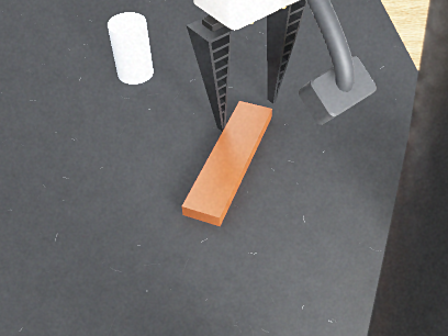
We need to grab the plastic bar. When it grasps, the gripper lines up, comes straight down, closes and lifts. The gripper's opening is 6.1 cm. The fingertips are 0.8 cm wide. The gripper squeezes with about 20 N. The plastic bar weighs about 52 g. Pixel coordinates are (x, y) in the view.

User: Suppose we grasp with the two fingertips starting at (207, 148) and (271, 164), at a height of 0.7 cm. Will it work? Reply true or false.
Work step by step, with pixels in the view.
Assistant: Way in: clear.
The fingers overlap it by 0.5 cm from their tips.
Width at the pads: 3.3 cm
Once gripped, the pads press on it head-on.
Weight: about 52 g
Center of mass: (230, 158), 0.4 cm horizontally from the middle of where it's gripped
The pads can hold that.
Answer: true
